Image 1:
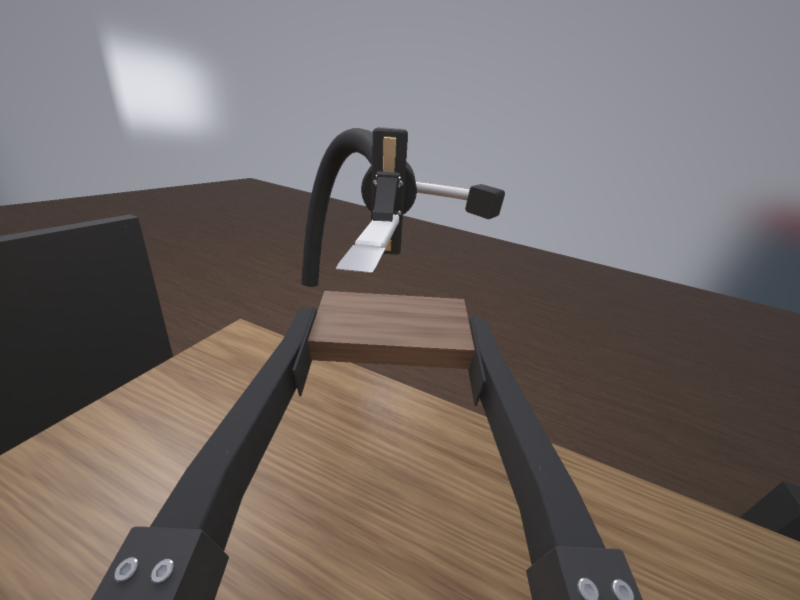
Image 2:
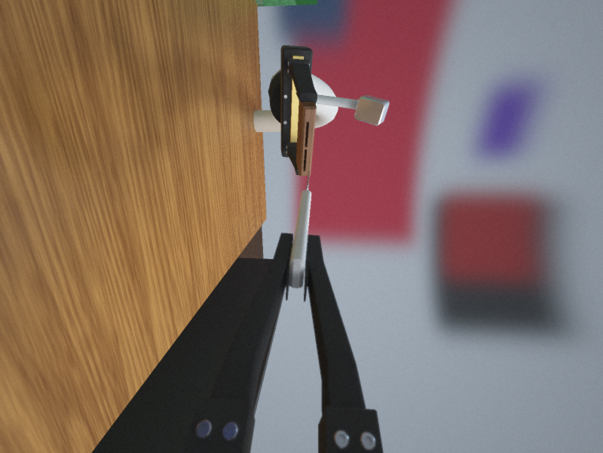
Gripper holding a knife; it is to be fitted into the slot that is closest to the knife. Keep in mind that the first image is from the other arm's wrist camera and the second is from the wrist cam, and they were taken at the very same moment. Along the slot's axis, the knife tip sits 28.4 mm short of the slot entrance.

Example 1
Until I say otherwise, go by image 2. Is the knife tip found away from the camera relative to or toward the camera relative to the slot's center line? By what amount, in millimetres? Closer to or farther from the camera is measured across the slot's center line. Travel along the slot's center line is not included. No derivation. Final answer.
Away, 8 mm

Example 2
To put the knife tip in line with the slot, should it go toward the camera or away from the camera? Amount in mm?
Toward, 8 mm

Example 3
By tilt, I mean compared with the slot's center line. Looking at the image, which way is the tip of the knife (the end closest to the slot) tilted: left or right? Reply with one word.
right

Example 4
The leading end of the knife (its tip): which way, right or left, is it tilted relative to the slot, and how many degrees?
Right, 9°

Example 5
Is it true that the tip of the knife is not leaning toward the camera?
Yes

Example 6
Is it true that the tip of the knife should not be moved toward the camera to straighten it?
No

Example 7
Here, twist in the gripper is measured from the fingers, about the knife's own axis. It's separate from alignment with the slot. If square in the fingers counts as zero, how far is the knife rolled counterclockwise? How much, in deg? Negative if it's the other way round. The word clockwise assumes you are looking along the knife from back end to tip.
0
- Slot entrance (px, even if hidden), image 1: [362, 302]
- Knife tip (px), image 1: [353, 270]
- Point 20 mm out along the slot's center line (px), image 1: [366, 280]
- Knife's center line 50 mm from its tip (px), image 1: [370, 244]
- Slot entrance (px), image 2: [305, 160]
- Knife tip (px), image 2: [308, 180]
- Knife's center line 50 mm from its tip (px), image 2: [305, 204]
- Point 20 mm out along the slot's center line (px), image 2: [307, 169]
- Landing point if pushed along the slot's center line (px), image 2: [304, 167]
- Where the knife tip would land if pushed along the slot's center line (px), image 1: [346, 300]

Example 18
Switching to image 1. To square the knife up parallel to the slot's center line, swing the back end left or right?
Left
